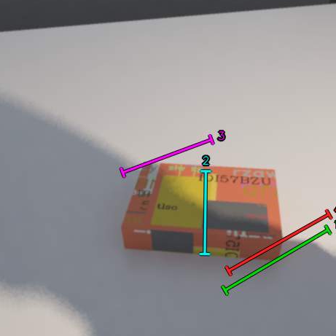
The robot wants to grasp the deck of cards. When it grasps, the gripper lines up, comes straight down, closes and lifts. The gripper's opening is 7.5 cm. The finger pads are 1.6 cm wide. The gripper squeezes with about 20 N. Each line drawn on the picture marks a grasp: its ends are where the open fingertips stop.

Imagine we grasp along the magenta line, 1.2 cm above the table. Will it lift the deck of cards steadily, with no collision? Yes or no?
No
